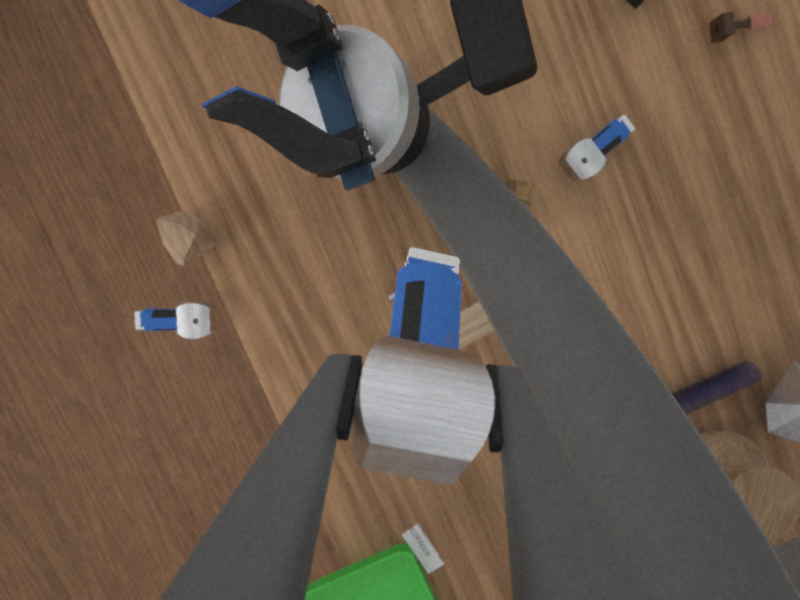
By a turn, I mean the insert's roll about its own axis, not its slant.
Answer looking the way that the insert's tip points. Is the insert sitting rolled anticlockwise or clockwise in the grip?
clockwise

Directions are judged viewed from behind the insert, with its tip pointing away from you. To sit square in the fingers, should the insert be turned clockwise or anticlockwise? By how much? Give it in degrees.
anticlockwise, 11.4°
